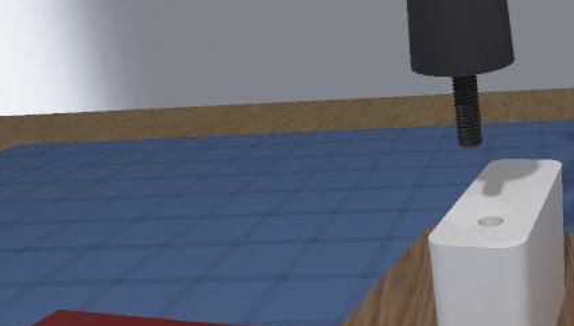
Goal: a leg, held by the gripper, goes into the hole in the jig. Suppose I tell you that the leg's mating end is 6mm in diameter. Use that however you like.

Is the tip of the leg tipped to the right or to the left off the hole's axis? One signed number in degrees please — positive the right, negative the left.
+1
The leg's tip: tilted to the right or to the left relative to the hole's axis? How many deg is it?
right, 1°
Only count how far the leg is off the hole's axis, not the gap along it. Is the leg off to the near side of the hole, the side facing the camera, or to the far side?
near
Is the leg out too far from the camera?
No
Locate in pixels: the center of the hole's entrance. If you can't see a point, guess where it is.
x=490, y=221
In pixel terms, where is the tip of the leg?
x=470, y=143
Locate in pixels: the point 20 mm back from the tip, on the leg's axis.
x=462, y=61
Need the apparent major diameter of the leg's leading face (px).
24 px
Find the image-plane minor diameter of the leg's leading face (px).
9 px
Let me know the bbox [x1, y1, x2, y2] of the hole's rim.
[477, 216, 503, 226]
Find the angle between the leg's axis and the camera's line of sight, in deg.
69°
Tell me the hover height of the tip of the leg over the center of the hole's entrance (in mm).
23.3 mm
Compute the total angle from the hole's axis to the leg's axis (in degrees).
6°
